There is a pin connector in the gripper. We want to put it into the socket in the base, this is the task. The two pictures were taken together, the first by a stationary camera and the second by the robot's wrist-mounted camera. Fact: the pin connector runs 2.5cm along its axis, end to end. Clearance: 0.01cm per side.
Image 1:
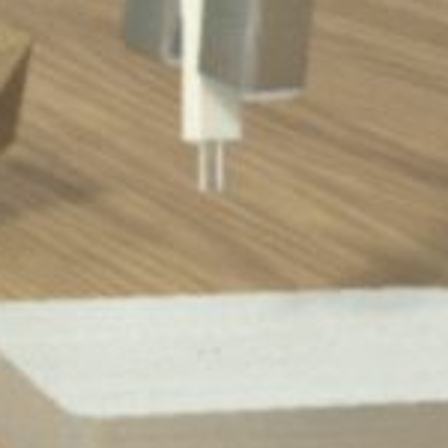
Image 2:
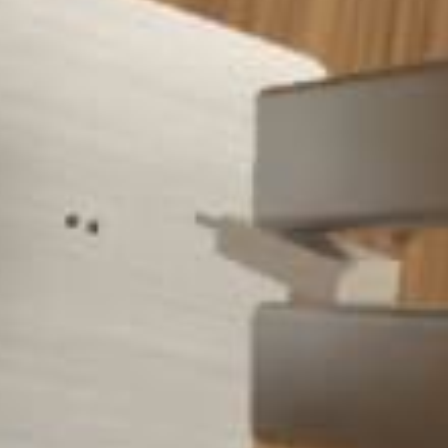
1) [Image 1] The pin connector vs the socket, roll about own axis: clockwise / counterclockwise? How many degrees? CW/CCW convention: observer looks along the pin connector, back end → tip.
Unclear from this view: probably between 5 degrees counterclockwise and 34 degrees counterclockwise. I'd look again from closer, or from another side.

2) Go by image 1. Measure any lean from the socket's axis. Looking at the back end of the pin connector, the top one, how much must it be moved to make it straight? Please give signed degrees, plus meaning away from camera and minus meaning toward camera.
-9°

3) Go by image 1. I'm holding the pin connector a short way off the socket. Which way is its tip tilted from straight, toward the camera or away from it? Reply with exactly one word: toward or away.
toward

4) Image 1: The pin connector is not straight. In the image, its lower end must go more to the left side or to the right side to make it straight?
left

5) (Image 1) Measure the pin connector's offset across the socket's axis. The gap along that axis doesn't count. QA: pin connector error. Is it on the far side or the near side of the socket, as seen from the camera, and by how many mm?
Near side, 2.5 mm

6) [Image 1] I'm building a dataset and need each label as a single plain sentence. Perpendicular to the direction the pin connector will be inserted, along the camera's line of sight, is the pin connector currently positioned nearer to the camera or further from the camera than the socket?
It is positioned nearer to the camera.
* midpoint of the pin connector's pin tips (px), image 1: (212, 190)
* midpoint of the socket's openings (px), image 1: (208, 351)
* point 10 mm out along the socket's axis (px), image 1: (213, 275)
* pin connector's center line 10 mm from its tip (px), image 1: (211, 110)
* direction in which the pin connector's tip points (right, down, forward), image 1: [0.01, 1.00, 0.10]
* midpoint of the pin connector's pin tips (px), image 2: (211, 218)
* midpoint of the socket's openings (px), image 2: (83, 224)
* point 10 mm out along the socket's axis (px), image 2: (129, 229)
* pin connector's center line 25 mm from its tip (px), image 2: (366, 284)
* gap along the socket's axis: 21.3 mm
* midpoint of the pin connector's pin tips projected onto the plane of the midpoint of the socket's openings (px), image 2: (103, 210)
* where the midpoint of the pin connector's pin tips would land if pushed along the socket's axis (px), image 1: (200, 356)

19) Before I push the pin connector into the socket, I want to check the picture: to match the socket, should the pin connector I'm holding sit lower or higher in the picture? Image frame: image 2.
lower

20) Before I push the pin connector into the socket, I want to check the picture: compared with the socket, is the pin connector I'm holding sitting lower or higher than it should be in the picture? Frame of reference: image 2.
higher
